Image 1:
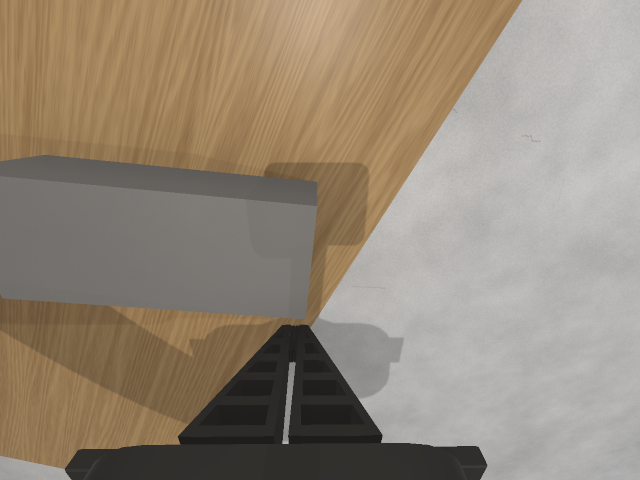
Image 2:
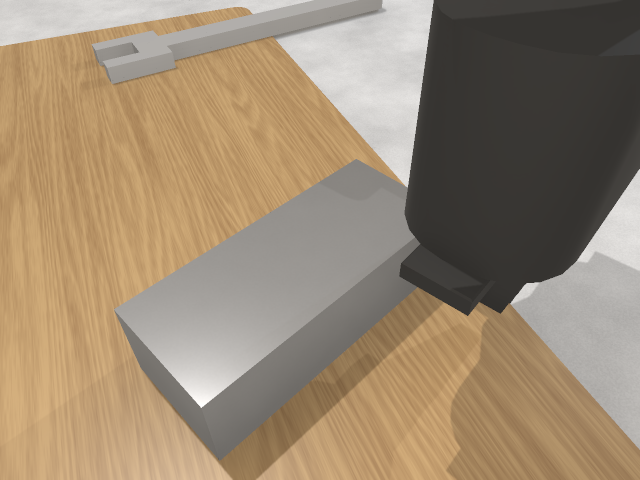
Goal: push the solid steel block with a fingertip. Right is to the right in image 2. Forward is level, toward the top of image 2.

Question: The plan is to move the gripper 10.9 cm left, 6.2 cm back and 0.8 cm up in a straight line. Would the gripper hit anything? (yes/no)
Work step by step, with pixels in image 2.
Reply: Path of the gripper's tip: (497, 296) to (193, 441)
Height above the table: 1.2 cm to 2.0 cm
After 8.2 cm, a finger hits the solid steel block at (326, 308).
Answer: yes
